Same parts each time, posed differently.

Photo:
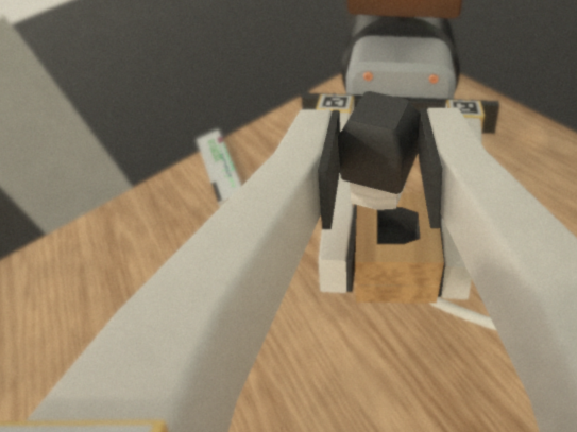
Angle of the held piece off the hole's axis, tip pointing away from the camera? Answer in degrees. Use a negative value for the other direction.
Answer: 2

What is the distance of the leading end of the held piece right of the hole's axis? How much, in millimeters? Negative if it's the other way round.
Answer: -6

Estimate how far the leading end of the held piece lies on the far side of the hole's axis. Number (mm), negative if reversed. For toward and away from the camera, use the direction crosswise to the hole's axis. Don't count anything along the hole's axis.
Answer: -1
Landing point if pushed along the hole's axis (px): [379, 225]

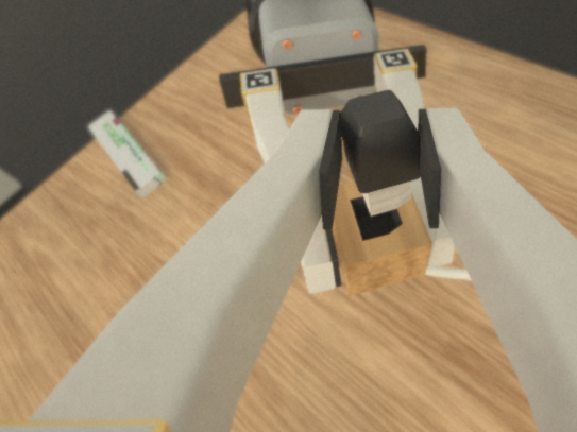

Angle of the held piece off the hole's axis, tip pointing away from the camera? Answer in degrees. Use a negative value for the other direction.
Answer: -9

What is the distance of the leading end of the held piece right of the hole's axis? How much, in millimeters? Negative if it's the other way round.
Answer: 2

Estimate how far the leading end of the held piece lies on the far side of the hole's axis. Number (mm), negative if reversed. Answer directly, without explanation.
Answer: 1
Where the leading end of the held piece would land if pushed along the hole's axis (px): [383, 213]

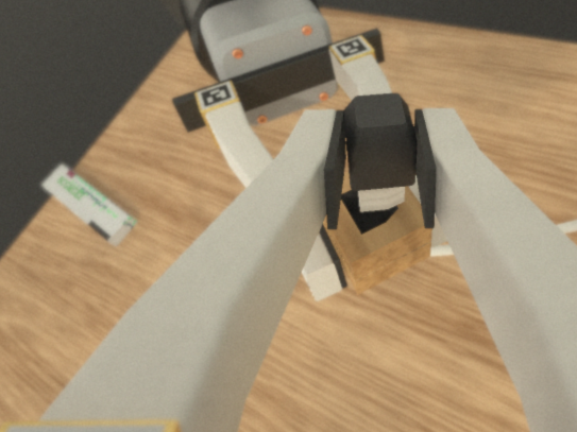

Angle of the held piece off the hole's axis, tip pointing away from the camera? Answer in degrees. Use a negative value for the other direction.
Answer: -7

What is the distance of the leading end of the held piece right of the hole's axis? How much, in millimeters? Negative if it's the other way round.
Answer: 3

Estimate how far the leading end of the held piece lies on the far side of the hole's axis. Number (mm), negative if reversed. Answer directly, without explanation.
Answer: 2
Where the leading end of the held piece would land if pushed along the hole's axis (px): [380, 196]

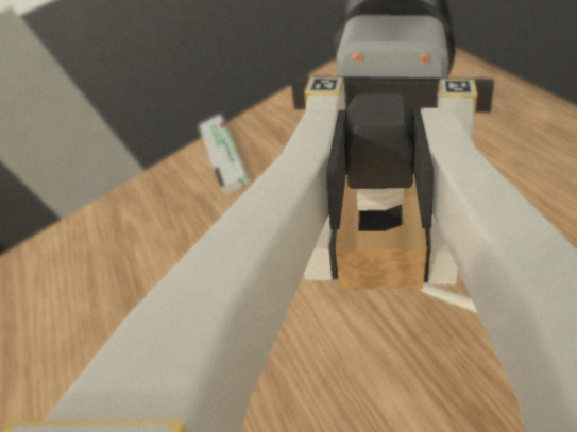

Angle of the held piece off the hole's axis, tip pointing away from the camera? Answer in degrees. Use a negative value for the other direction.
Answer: 0

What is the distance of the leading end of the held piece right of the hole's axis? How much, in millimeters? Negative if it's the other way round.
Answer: 0

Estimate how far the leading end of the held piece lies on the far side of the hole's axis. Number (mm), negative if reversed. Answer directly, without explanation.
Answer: 0
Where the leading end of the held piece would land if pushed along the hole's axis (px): [380, 210]

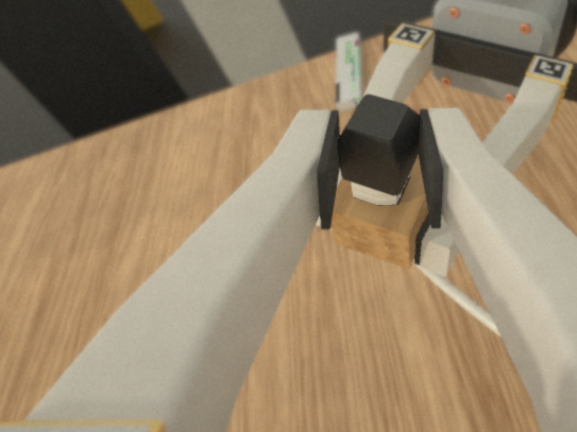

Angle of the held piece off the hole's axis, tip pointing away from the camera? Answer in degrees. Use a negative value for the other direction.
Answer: 1

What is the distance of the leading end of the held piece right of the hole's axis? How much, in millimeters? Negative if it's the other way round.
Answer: 0

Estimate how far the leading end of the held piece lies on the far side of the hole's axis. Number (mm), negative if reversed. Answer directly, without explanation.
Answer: -2
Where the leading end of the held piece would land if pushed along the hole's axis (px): [383, 188]

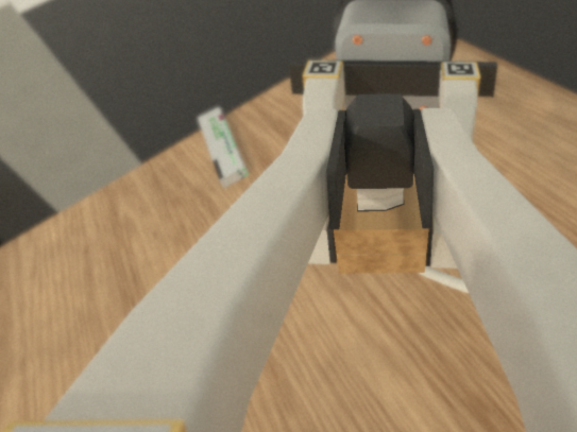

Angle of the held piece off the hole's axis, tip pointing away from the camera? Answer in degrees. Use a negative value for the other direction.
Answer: 0

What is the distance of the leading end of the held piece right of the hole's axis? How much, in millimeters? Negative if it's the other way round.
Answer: 0

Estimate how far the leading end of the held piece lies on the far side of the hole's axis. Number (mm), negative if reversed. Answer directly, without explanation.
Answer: 0
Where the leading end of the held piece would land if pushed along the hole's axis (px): [380, 190]
